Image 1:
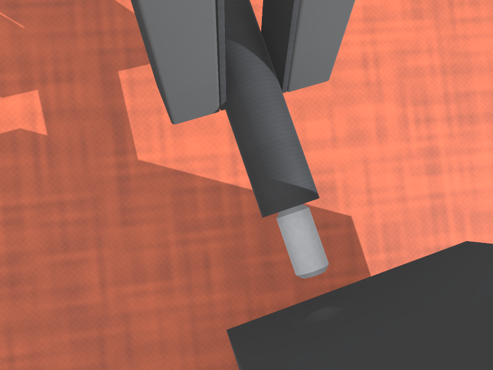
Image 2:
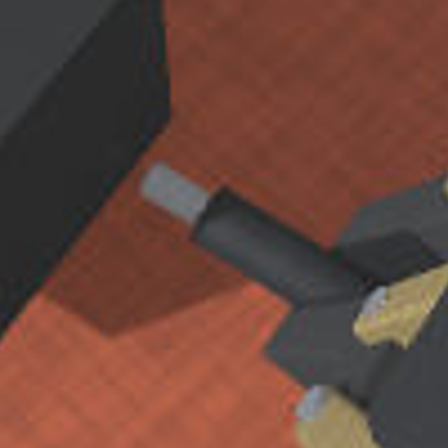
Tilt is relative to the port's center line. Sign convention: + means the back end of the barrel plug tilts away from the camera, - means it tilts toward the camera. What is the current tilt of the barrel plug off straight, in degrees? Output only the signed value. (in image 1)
+3.9
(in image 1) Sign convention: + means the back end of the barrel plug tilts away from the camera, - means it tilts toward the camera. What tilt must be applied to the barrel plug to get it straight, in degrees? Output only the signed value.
-3.9
